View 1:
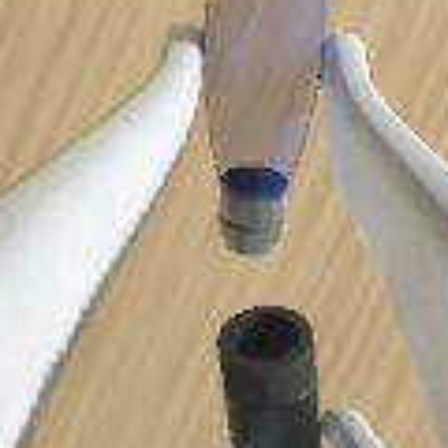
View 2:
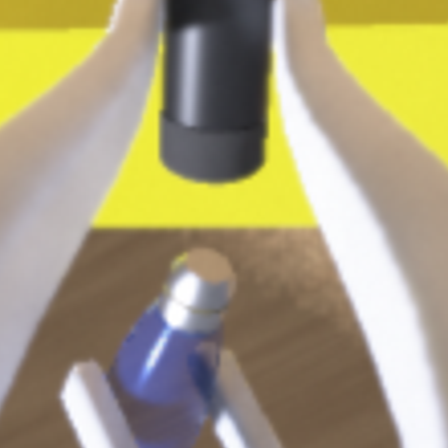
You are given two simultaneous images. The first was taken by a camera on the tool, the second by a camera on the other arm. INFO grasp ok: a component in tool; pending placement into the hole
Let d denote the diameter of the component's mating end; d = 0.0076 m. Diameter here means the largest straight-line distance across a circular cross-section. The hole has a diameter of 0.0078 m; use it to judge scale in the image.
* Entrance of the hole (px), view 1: (265, 336)
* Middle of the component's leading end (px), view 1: (249, 244)
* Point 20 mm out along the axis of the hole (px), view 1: (253, 213)
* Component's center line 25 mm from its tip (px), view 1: (264, 39)
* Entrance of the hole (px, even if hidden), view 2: (212, 160)
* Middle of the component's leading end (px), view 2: (208, 265)
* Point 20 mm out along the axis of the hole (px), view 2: (204, 314)
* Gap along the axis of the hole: 14 mm
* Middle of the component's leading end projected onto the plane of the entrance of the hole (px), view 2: (214, 154)
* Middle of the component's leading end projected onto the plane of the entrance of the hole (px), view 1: (258, 330)
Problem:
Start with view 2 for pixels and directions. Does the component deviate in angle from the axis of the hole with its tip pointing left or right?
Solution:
Right
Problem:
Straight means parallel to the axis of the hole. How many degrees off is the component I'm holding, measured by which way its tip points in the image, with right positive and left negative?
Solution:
13.9°
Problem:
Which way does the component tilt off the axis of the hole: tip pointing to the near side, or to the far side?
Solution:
Near side
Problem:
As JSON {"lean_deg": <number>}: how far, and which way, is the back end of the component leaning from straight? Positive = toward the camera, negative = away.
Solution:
{"lean_deg": -10.3}
